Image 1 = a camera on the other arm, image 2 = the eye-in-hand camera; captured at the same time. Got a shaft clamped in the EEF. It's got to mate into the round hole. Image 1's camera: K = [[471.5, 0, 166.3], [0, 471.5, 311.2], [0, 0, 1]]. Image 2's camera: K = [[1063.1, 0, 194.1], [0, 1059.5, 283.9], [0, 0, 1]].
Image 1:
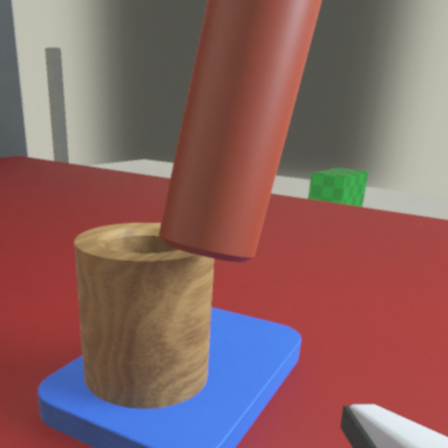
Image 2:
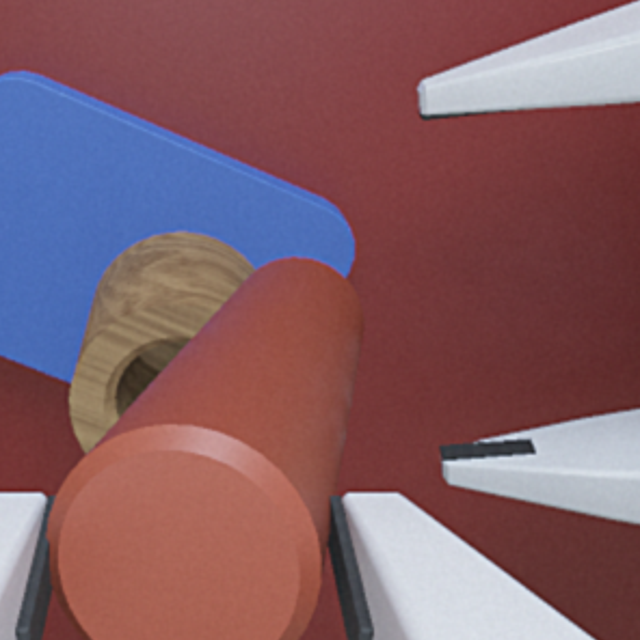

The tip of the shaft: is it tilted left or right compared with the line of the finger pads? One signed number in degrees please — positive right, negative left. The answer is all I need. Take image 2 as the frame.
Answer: 11
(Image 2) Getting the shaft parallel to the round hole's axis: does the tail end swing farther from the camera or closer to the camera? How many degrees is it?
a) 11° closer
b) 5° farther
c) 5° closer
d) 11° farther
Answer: d
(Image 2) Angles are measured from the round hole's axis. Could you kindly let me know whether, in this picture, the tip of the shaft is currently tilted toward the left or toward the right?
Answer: The tip is tilted toward the right.
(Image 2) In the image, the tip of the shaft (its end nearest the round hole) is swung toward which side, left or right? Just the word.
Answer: right
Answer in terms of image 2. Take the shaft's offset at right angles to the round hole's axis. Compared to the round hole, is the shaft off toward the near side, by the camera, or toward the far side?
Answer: Toward the near side, 16.3 mm.
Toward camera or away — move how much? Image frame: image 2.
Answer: 16.3 mm away from the camera.
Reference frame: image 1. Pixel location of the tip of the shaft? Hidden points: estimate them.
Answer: (204, 251)
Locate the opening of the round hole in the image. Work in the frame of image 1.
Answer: (145, 239)
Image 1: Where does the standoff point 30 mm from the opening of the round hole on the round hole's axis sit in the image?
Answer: (144, 128)
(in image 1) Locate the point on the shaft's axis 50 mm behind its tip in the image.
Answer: (258, 24)
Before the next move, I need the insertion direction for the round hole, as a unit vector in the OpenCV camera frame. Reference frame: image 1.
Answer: [-0.01, 0.91, 0.41]
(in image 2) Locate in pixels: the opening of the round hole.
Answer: (178, 405)
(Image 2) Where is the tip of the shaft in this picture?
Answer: (297, 321)
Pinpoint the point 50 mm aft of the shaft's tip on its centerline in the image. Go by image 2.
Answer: (261, 395)
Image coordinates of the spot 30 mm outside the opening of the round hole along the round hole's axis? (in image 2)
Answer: (175, 489)
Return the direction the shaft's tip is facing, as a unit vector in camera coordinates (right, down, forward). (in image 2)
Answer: [0.19, -0.16, 0.97]
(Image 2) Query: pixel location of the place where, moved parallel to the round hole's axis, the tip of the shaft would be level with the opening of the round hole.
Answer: (295, 313)
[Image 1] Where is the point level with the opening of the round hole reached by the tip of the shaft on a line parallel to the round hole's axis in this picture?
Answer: (204, 265)
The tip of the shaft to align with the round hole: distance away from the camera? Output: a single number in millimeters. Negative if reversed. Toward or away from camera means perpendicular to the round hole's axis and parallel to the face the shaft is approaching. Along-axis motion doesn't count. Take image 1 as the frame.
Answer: 23.3
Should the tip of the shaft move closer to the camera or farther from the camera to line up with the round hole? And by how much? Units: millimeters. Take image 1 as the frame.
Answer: Farther, 23.3 mm
